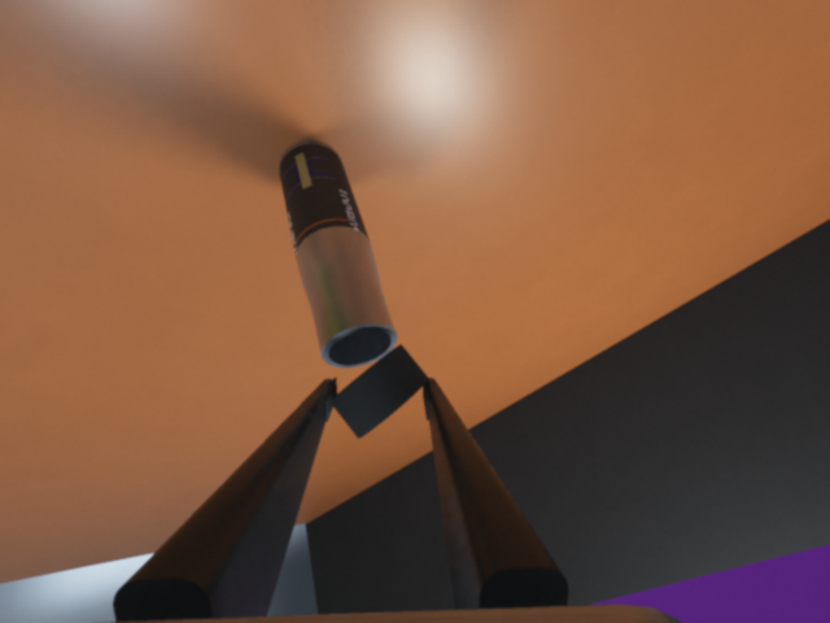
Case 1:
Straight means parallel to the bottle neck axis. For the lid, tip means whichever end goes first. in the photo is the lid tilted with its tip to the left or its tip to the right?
left
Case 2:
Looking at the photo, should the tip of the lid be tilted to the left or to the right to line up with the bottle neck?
To the right.
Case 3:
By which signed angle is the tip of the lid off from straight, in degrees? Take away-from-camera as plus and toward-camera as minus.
-23°
